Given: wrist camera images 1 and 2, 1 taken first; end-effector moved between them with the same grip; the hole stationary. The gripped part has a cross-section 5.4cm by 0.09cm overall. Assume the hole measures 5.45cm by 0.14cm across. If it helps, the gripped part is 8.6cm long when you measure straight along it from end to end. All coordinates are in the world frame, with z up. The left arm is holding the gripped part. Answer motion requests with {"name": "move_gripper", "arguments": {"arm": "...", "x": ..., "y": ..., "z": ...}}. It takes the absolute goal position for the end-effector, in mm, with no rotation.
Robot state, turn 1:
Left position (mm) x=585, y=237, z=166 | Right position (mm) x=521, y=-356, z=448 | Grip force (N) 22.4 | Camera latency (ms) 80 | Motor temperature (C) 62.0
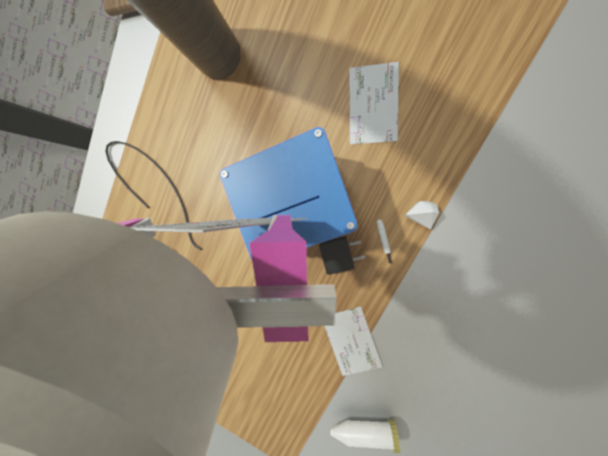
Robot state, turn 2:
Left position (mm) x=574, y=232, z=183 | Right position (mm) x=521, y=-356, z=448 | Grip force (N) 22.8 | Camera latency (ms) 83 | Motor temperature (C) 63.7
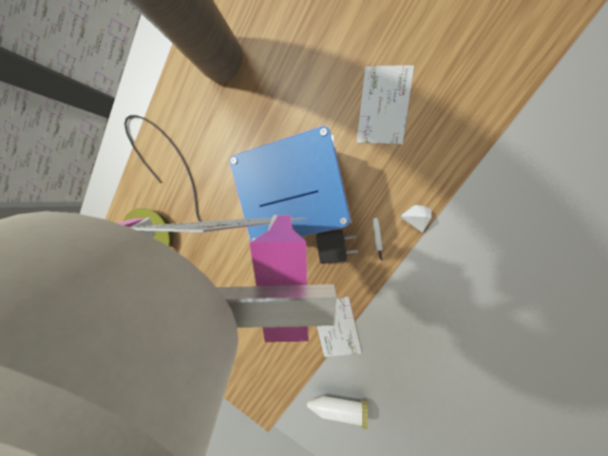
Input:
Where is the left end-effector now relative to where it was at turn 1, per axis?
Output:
x=-11, y=-5, z=17
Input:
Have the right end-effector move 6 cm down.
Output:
{"name": "move_gripper", "arguments": {"arm": "right", "x": 521, "y": -356, "z": 388}}
